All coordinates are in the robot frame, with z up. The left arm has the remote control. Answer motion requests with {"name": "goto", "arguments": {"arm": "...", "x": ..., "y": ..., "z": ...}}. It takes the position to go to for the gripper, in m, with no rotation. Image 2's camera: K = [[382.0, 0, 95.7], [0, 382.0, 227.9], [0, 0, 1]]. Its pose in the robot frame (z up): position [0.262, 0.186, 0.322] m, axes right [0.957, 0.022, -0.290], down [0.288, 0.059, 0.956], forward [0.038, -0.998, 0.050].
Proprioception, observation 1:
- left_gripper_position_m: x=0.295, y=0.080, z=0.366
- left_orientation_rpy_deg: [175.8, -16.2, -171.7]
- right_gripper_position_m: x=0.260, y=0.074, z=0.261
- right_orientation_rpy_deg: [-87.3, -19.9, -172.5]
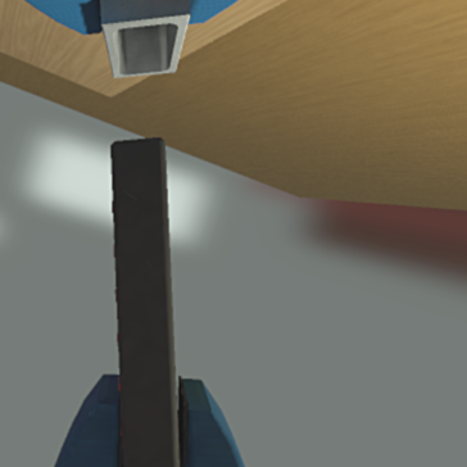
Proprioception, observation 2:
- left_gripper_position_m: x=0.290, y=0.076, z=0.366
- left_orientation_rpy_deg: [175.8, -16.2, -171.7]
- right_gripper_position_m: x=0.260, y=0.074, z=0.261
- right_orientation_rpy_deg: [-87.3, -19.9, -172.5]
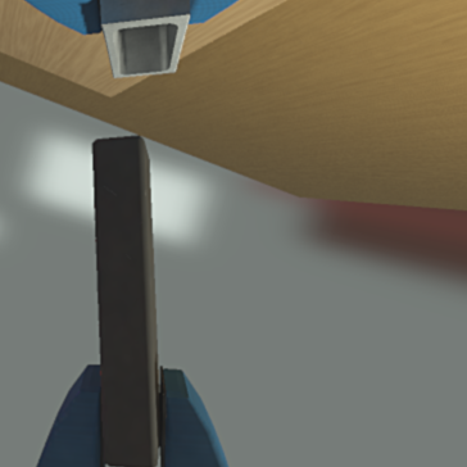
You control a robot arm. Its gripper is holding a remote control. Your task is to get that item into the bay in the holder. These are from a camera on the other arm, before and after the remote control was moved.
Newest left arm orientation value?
[175.8, -16.2, -171.7]

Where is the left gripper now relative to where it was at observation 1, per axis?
x=-0.005, y=-0.004, z=0.000
